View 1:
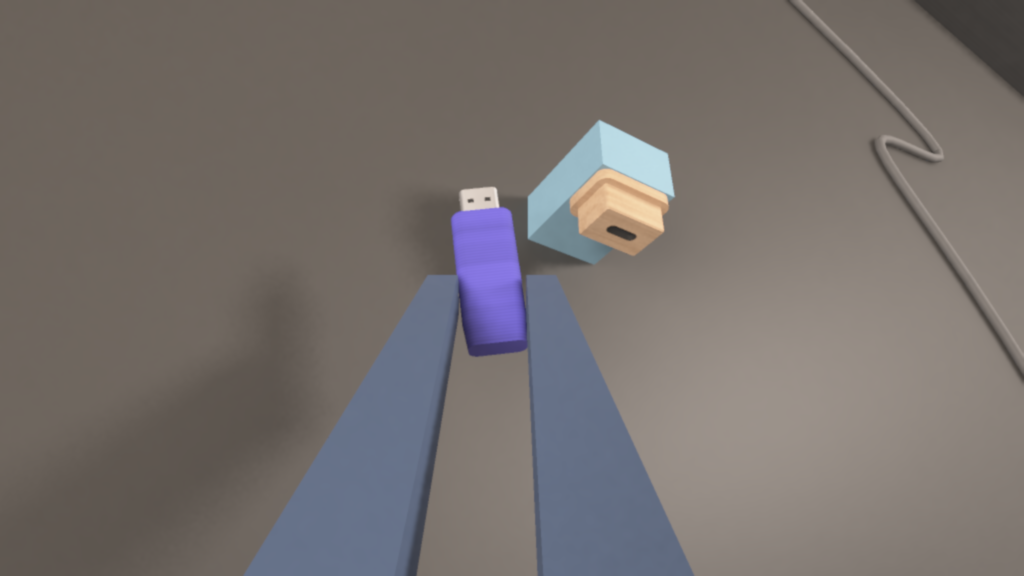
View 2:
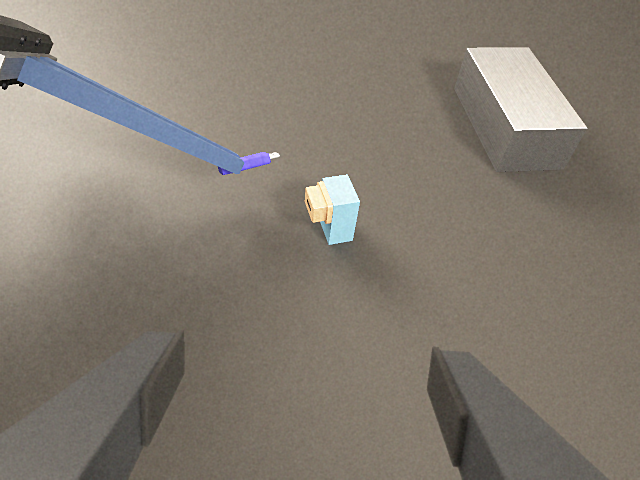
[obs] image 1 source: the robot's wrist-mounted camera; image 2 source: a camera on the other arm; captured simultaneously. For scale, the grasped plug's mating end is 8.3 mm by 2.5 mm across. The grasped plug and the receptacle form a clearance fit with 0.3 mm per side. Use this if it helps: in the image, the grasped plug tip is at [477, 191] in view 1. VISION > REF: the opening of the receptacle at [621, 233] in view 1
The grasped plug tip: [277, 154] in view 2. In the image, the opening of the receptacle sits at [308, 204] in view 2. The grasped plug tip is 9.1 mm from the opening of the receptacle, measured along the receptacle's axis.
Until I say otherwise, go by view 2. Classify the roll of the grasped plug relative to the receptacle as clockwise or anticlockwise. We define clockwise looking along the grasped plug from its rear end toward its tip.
anticlockwise
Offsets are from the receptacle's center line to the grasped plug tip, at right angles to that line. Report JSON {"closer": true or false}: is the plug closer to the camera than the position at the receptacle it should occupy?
{"closer": false}
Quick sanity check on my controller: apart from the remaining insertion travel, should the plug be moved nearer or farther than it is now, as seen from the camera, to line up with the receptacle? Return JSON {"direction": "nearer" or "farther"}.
{"direction": "nearer"}
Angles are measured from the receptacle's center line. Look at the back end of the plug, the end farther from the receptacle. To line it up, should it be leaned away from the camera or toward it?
Away
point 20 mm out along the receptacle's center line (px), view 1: [627, 298]
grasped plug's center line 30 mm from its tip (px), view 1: [493, 311]
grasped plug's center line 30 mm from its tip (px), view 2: [232, 166]
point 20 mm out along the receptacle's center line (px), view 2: [275, 210]
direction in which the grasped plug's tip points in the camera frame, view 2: [0.91, -0.29, 0.31]
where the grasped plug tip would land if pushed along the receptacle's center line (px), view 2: [291, 152]
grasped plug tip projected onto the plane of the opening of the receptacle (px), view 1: [479, 161]
